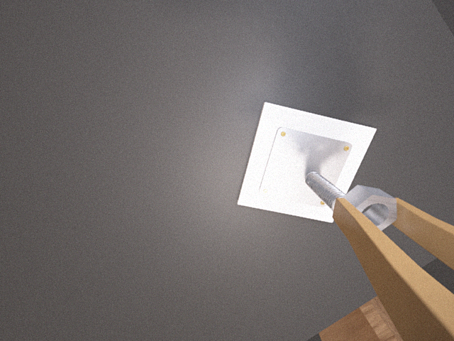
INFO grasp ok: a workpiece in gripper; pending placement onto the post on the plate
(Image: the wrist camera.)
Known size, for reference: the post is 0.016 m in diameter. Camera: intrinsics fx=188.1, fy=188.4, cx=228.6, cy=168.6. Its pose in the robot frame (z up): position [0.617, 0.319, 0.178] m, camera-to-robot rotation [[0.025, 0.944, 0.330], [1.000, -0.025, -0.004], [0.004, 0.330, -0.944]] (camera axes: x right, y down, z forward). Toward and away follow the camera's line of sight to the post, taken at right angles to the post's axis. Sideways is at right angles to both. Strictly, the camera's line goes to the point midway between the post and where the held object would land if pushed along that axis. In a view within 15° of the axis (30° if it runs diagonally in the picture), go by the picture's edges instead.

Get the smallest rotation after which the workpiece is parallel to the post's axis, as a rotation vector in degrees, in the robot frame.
[0, -1, 0]

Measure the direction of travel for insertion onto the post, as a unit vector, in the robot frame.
[0.00, 0.00, -1.00]

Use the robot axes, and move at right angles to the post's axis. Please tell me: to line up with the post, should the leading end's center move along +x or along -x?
+x

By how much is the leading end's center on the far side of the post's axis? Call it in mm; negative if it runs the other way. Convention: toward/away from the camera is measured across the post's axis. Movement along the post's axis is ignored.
+1.0

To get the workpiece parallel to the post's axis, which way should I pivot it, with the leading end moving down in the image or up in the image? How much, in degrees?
1.1° down

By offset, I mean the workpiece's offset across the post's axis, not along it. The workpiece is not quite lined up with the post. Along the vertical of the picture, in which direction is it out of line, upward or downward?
Upward

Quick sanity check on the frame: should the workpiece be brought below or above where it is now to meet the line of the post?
Below
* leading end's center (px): [359, 203]
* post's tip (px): [342, 206]
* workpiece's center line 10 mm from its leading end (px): [370, 212]
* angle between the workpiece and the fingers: 0.0°
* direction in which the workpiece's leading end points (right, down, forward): [0.00, -0.35, 0.94]

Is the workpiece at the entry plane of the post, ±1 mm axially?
no
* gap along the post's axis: 6.9 mm
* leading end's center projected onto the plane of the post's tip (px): [353, 198]
